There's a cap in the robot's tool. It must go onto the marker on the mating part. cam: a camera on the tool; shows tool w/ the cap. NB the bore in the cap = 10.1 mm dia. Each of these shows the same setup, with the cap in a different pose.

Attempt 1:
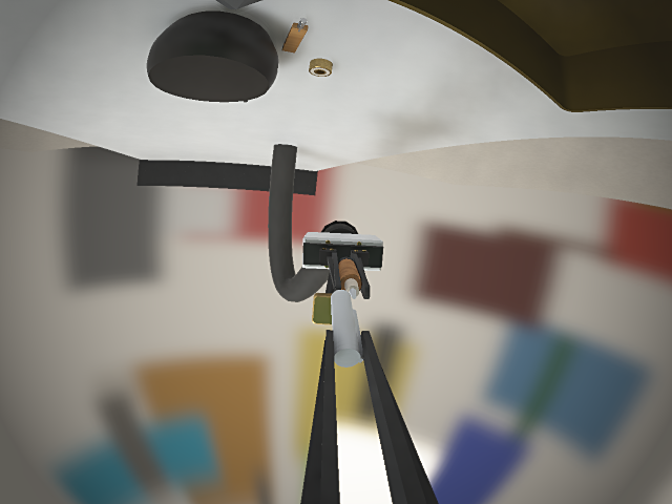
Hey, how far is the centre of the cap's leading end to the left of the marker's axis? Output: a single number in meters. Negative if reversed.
0.0081
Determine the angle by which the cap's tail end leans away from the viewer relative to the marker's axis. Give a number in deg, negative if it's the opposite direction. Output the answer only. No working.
12
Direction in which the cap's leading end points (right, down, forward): [-0.04, -0.39, 0.92]

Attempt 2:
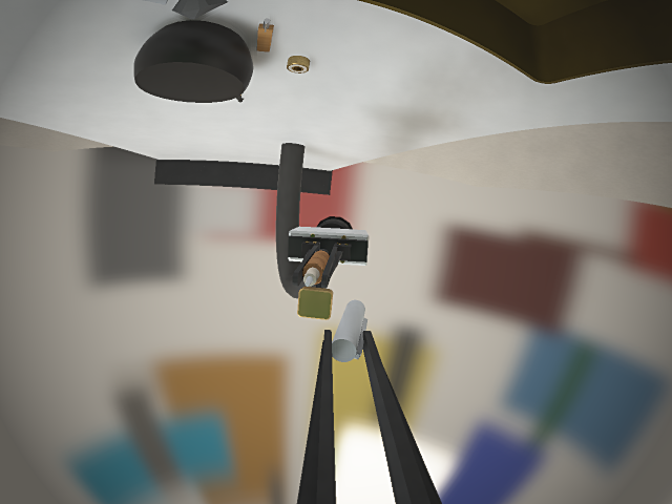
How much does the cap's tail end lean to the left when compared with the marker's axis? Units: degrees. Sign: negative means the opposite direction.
7
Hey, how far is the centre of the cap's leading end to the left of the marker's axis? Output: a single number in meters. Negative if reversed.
-0.0319
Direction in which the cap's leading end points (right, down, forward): [0.18, -0.17, 0.97]

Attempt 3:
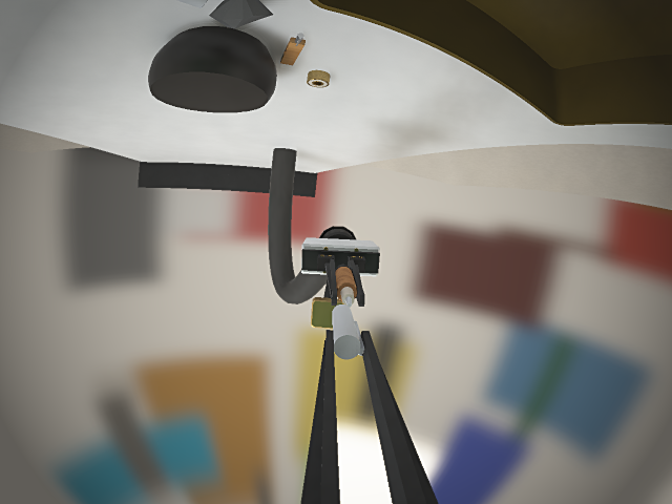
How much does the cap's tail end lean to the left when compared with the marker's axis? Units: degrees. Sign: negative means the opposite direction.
-1
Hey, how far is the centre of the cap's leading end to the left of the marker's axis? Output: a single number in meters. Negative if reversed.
0.0055
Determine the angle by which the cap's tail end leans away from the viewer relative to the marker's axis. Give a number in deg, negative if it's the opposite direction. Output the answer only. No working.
-6
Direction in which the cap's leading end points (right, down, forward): [-0.02, -0.08, 1.00]

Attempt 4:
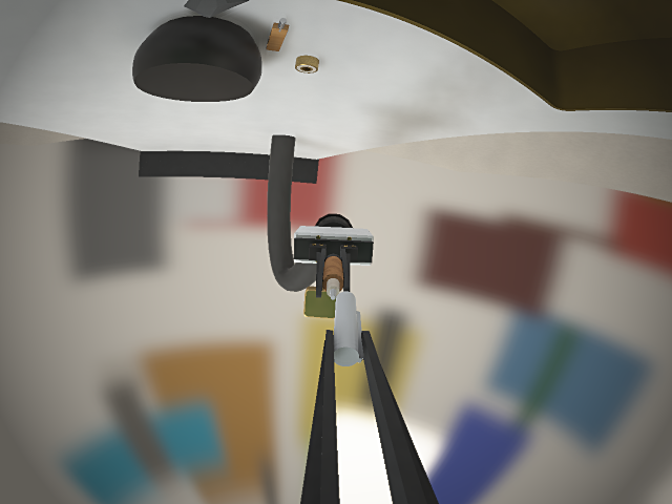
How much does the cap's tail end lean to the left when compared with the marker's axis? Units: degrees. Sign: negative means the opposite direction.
3
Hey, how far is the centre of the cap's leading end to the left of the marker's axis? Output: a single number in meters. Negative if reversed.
-0.0077
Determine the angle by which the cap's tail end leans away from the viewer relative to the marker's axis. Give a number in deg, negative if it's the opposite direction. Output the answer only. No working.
7
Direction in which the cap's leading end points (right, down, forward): [0.03, -0.35, 0.94]

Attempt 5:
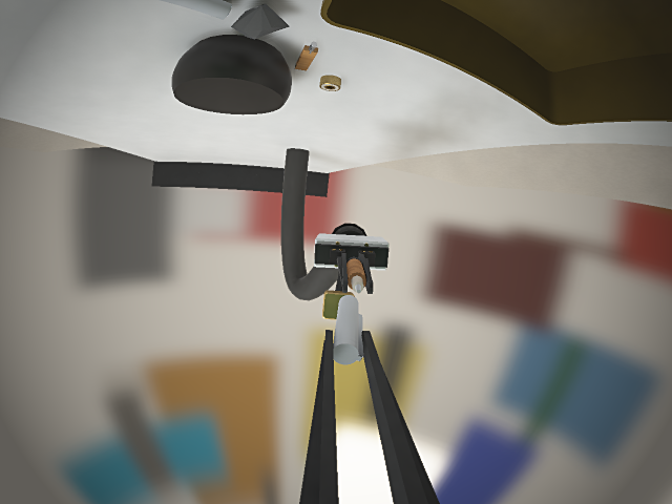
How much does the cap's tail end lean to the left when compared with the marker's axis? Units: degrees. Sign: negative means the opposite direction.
4
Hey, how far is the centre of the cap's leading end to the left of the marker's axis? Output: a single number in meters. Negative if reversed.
0.0077
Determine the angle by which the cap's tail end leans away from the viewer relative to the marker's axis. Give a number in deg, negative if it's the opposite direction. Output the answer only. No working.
5
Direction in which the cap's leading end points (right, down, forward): [0.07, -0.27, 0.96]

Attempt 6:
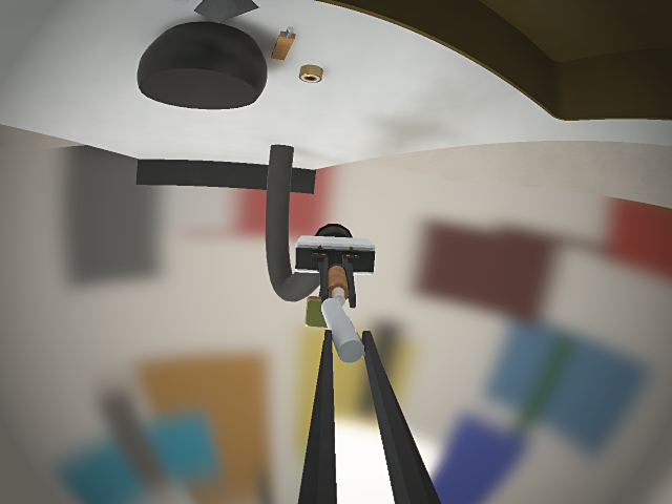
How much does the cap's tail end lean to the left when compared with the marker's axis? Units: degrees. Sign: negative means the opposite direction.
-10
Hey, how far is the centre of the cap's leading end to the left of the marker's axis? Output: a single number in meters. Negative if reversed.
0.0054
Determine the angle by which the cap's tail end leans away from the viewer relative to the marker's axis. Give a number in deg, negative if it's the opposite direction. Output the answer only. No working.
1
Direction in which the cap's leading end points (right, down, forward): [-0.19, -0.21, 0.96]

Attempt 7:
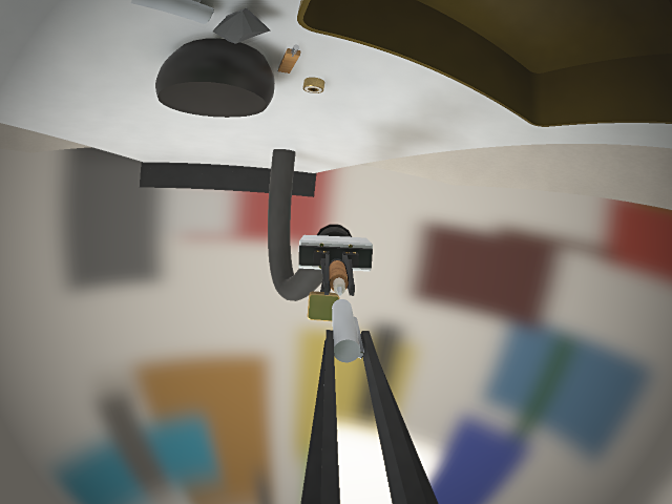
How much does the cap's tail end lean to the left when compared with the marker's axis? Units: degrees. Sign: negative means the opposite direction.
0
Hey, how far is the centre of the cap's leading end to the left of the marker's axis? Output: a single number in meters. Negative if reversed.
0.0000
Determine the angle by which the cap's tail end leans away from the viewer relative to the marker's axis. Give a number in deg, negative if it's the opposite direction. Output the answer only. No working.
0
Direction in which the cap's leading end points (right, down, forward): [-0.02, -0.18, 0.98]

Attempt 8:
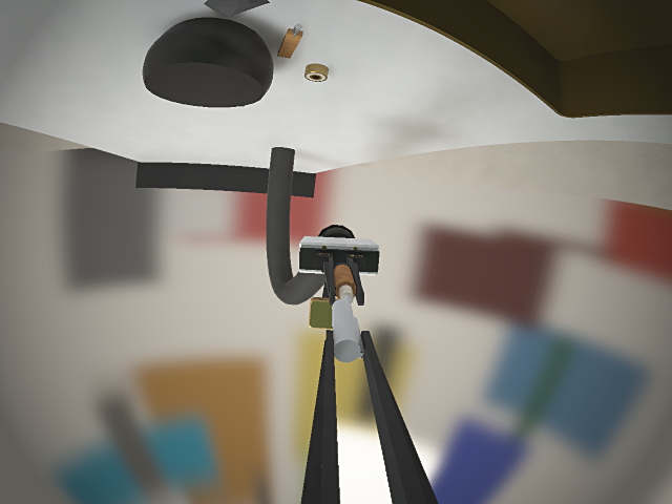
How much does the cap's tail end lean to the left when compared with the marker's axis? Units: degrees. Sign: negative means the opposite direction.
0
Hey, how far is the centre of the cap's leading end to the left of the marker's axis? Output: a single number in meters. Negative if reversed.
0.0043
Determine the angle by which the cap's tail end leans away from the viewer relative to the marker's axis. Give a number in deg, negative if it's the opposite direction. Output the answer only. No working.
0
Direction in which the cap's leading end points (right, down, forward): [-0.02, -0.18, 0.98]
